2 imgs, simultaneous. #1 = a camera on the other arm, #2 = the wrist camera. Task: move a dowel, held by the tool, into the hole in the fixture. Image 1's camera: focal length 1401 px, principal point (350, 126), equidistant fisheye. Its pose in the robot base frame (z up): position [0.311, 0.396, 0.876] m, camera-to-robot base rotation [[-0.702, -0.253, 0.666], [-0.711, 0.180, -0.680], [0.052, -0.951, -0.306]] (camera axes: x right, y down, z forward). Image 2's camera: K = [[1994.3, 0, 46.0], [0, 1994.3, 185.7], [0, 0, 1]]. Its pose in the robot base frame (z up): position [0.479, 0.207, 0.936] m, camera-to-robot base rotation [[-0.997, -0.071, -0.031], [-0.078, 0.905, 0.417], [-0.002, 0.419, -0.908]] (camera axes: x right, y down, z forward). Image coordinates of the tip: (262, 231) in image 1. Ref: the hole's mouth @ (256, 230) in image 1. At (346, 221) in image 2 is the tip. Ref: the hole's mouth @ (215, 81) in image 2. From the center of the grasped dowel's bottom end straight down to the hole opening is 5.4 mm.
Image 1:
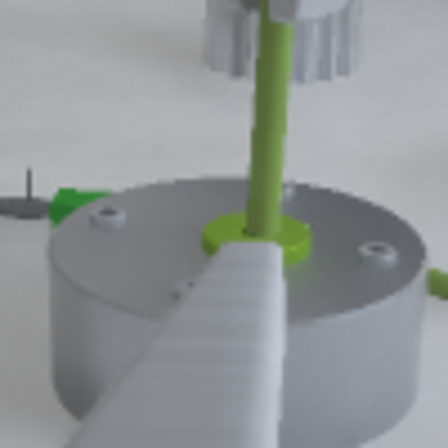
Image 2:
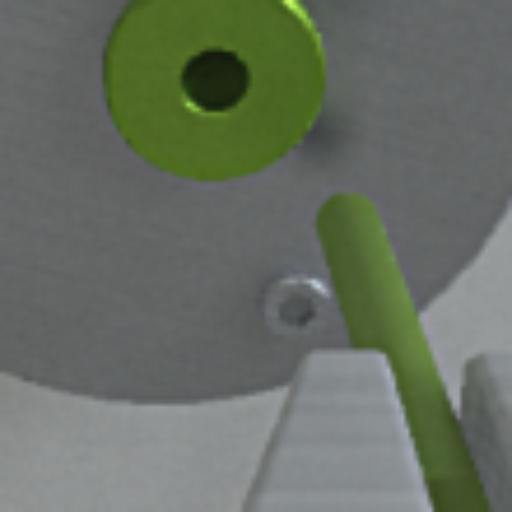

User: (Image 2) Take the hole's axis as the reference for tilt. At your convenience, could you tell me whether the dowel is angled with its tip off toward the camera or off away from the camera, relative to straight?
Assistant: Away

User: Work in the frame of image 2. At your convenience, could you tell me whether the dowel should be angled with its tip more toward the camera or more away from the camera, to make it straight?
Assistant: Toward

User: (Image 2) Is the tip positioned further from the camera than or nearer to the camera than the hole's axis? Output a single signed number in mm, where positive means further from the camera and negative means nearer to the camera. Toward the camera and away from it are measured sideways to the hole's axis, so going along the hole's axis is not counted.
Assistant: 12

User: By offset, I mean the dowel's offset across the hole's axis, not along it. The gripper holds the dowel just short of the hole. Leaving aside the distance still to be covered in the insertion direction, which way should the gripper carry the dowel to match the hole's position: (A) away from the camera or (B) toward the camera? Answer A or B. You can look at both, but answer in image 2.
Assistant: B

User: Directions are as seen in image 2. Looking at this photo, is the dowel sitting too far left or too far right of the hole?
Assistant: It's sitting too far right.

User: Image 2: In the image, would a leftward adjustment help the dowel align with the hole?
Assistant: Yes
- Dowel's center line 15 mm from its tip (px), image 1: (268, 131)
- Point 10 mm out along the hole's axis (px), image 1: (258, 169)
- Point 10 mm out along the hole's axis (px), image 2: (225, 133)
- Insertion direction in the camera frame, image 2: [0.00, -0.42, 0.91]
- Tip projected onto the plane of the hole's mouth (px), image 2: (337, 191)
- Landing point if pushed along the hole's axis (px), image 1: (261, 265)

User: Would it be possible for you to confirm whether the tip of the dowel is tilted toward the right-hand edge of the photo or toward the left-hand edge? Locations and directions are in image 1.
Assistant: It is tilted toward the left-hand edge.

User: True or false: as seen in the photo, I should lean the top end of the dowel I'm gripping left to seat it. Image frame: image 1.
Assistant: True
